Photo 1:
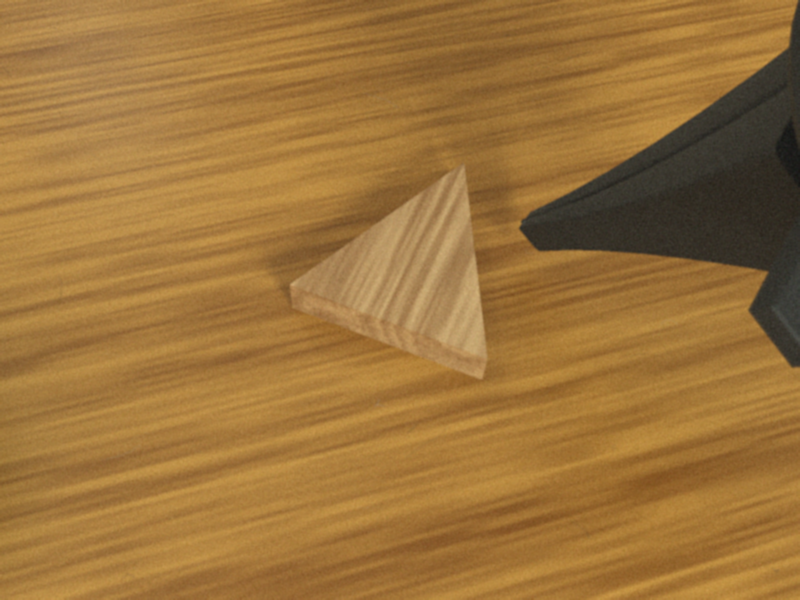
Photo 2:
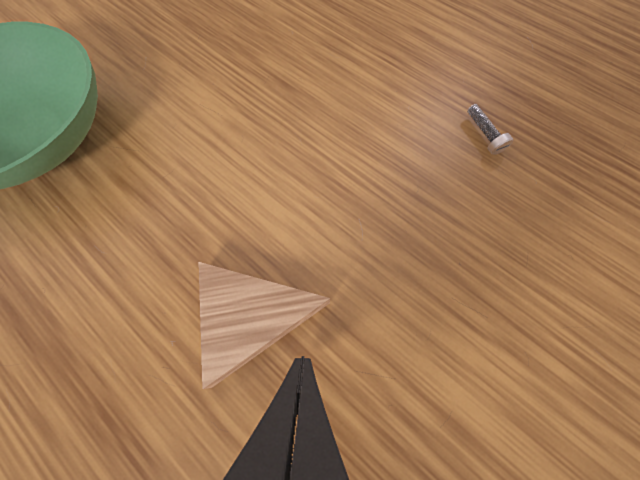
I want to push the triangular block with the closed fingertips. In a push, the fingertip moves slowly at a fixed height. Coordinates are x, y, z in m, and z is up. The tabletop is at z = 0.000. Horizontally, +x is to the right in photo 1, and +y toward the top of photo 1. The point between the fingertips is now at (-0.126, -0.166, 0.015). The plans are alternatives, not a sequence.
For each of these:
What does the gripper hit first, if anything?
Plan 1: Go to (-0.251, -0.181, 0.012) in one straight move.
The triangular block
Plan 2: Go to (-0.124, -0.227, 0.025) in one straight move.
Nothing
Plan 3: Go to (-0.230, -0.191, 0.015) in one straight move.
The triangular block
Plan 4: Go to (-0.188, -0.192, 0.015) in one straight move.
The triangular block
